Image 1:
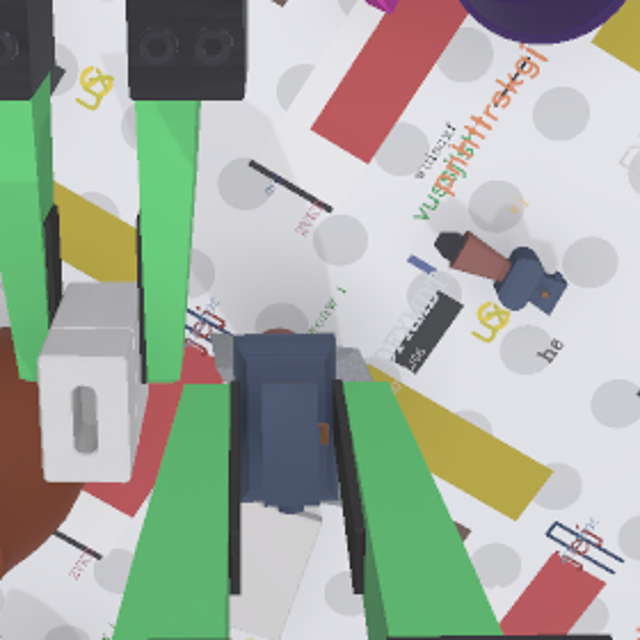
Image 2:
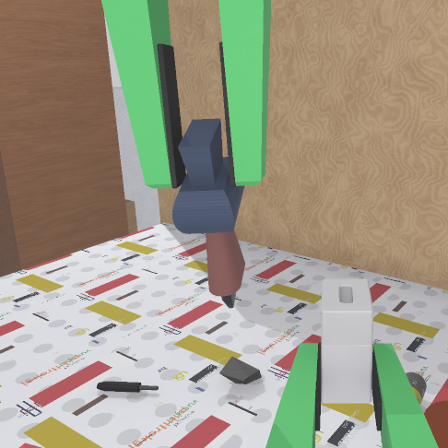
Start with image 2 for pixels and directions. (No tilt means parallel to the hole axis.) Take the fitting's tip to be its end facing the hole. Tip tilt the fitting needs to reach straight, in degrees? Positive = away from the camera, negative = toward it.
-18°
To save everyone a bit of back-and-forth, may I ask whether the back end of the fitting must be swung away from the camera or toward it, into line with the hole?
Away
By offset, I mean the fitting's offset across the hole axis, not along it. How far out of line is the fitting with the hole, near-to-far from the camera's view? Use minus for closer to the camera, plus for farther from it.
-7 mm
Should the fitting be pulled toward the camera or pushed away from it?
pushed
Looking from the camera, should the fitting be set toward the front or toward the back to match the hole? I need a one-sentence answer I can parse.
It should be set toward the back.
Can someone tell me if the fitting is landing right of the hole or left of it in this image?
It's landing left of it.
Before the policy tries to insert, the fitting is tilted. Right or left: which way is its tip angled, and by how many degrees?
Right, 4 degrees
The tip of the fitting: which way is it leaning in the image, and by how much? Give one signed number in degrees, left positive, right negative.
-4°
